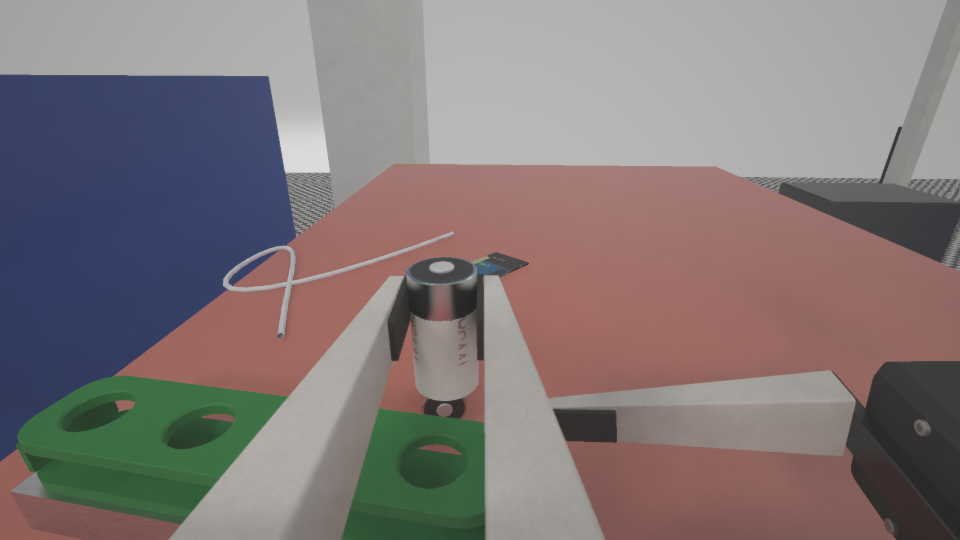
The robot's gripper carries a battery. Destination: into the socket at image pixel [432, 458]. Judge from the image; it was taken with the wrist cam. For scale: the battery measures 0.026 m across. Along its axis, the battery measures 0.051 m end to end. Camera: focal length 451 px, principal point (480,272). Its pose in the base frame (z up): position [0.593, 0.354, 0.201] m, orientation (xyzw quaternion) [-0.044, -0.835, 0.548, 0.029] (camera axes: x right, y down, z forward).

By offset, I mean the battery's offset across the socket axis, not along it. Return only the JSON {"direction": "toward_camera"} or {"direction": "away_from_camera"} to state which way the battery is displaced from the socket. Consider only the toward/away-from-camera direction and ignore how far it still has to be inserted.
{"direction": "away_from_camera"}
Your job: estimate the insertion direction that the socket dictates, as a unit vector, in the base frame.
[0.00, 0.00, -1.00]
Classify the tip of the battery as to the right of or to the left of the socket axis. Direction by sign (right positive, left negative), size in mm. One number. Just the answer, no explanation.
+7
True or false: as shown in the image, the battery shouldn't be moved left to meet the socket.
False
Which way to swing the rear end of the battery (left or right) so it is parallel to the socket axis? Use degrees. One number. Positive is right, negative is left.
+1
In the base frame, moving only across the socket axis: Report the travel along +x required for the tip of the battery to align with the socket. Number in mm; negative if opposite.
+7
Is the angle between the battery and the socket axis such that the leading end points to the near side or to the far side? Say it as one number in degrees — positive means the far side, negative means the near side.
0
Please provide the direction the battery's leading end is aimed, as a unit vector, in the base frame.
[-0.01, 0.00, -1.00]
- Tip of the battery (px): (447,380)
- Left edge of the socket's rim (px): (398,461)
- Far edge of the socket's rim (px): (432,434)
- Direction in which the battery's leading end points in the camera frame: [0.01, 0.92, 0.40]
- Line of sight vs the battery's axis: 53°
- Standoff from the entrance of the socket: 22 mm
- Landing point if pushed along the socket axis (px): (448,422)
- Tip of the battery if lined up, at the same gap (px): (430,414)
